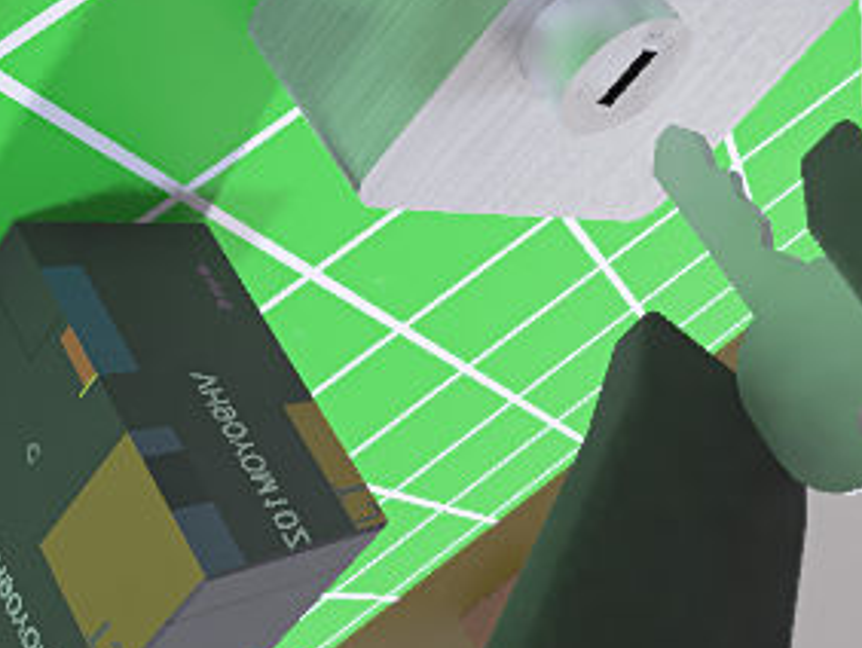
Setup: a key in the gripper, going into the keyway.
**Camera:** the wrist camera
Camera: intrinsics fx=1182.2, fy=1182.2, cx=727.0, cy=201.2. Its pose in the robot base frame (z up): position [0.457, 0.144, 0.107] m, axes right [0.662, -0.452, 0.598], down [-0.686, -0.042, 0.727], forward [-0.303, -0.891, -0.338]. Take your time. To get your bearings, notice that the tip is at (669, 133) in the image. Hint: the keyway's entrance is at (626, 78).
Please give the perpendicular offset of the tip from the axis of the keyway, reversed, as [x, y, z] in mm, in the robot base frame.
[0.3, 0.0, 0.0]

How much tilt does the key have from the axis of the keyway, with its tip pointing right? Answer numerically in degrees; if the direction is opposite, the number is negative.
2

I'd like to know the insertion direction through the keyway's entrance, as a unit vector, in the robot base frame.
[0.00, 0.00, -1.00]

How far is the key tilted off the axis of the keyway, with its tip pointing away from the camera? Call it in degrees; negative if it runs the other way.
10

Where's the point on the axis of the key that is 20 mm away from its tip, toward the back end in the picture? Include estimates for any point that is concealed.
(756, 251)

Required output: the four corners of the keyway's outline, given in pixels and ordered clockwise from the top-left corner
(644, 48), (657, 52), (610, 106), (595, 103)

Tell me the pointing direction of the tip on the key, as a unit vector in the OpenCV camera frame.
[-0.52, -0.70, 0.49]

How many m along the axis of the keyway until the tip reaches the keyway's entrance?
0.0094 m

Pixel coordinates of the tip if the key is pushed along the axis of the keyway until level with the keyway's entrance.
(625, 79)

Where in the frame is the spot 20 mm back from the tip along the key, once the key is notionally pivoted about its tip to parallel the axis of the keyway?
(769, 255)
